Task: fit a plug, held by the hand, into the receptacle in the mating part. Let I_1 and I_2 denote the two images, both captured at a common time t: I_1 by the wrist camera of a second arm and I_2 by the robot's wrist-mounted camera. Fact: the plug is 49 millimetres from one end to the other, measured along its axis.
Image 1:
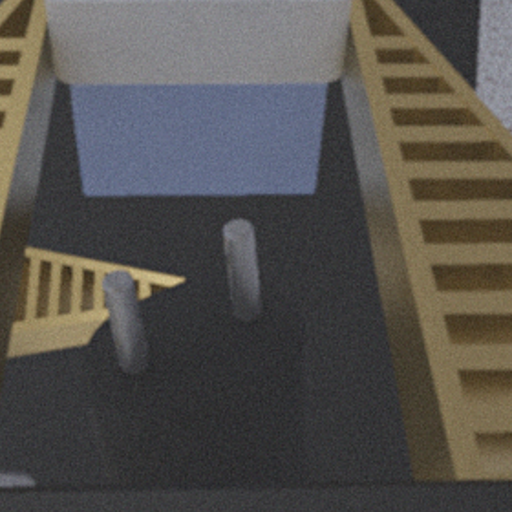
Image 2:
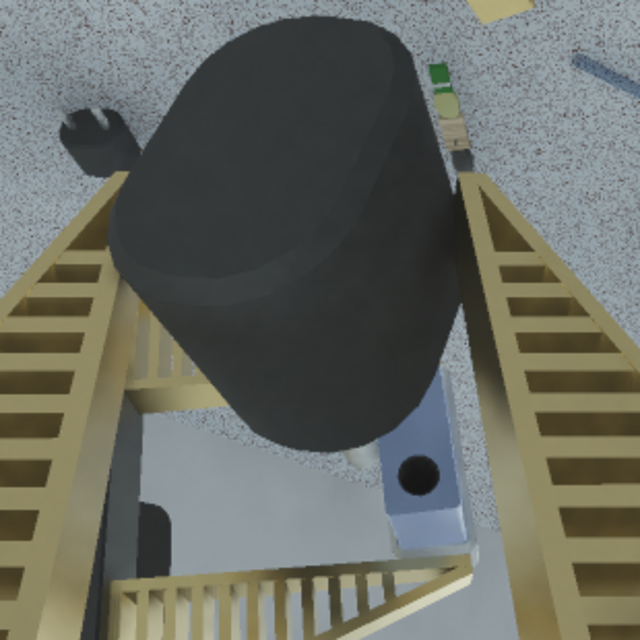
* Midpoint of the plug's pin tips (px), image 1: (179, 252)
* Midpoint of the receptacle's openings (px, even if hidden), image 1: (199, 164)
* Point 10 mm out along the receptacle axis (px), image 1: (199, 215)
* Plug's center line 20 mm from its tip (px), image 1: (194, 347)
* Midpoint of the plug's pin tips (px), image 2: (389, 389)
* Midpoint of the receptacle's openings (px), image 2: (410, 413)
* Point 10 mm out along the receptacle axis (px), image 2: (403, 386)
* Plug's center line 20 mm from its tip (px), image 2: (346, 307)
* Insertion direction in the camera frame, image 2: [0.18, 0.53, 0.83]
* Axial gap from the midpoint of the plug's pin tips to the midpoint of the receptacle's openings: 15.9 mm
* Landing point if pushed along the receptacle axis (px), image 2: (402, 433)
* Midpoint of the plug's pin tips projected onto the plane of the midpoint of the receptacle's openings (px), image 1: (177, 173)
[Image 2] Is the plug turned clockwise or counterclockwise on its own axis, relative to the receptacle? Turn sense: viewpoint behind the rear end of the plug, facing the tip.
Clockwise
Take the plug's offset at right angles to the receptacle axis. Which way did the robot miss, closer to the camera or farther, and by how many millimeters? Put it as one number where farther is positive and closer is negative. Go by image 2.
-2.7 mm
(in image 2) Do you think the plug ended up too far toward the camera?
Yes
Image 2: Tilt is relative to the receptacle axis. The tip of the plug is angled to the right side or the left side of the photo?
It is angled to the right side.
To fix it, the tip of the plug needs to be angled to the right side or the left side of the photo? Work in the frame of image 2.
It needs to be angled to the left side.
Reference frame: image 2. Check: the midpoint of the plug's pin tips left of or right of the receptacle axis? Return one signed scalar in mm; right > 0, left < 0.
-2.0
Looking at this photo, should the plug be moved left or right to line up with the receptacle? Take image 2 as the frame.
It should be moved right.
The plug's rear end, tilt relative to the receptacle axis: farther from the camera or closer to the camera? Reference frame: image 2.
Farther
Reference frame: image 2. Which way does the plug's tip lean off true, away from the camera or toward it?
Toward
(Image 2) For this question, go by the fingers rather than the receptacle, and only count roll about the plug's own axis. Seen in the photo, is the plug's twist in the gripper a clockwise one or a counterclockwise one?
It's a clockwise twist.
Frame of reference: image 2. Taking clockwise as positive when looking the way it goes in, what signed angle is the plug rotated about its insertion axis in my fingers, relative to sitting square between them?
24°
